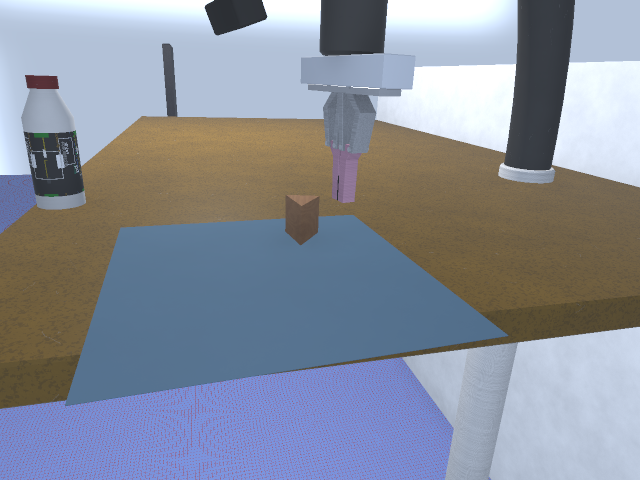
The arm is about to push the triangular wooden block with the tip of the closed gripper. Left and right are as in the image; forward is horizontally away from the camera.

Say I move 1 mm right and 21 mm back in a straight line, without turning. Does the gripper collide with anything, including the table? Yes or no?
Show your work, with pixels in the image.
Path of the gripper's tip: [343, 199] to [345, 205]
Height above the table: 39 mm to 39 mm
Nothing is in the way.
Answer: No
